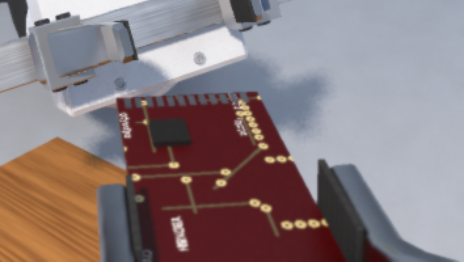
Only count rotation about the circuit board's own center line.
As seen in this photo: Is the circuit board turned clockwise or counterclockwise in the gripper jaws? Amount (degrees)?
clockwise, 3 degrees
